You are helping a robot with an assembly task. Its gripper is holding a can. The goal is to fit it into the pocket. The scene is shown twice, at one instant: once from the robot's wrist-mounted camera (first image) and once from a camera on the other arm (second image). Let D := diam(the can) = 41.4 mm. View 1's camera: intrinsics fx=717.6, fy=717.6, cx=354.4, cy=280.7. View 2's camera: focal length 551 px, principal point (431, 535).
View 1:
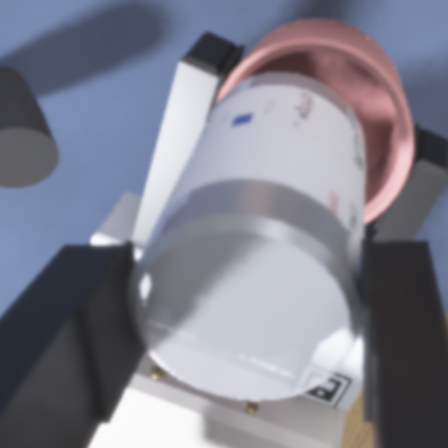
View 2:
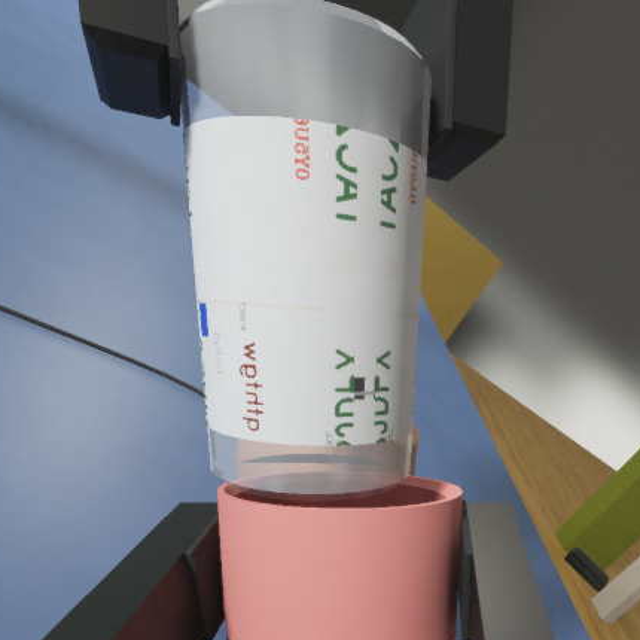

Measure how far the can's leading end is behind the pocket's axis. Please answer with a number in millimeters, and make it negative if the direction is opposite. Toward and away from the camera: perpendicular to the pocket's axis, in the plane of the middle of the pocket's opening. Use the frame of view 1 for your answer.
2.3

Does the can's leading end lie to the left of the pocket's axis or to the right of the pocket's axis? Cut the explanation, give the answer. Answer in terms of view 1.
Left

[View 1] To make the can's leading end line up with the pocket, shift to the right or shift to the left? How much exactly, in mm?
6.4 mm right

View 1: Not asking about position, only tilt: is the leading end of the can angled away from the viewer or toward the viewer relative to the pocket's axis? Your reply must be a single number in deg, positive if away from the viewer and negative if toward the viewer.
-8

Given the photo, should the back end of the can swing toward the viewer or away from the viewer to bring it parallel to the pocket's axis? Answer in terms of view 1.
Toward
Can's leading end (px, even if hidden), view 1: (285, 148)
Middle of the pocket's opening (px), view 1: (312, 143)
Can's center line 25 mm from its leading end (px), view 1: (274, 194)
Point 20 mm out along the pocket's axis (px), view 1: (307, 167)
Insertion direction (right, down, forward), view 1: [0.00, -0.45, 0.89]
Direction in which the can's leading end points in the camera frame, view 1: [0.02, -0.57, 0.82]
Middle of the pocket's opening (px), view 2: (344, 486)
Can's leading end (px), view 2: (314, 474)
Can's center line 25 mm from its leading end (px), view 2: (312, 352)
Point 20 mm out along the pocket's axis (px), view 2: (343, 394)
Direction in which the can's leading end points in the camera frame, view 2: [-0.07, 0.93, 0.37]
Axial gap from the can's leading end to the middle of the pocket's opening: 3.1 mm
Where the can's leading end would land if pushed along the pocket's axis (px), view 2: (314, 488)
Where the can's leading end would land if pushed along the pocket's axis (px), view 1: (286, 145)

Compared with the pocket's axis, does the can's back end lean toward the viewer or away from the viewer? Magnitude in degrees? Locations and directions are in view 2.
8 deg toward

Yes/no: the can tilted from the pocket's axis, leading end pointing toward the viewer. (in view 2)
No

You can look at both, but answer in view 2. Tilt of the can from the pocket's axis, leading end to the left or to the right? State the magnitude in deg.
1 deg left

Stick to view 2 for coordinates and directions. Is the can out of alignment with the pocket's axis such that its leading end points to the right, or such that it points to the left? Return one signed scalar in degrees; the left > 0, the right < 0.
1
